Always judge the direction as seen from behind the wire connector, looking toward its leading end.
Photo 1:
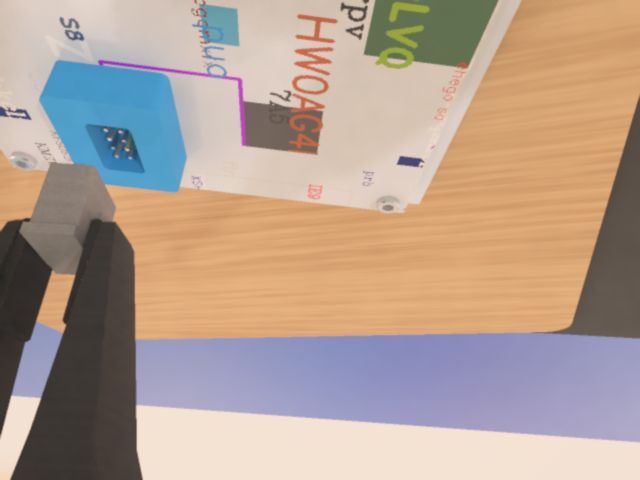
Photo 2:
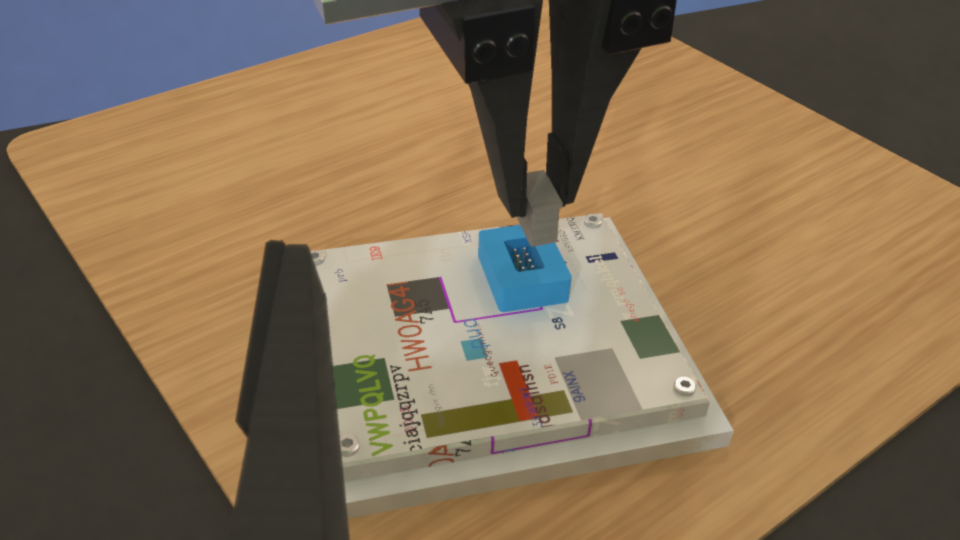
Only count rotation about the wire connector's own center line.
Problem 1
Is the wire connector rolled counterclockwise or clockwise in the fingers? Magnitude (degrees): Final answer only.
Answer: 5° clockwise
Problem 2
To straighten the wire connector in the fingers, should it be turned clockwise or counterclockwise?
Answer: Counterclockwise
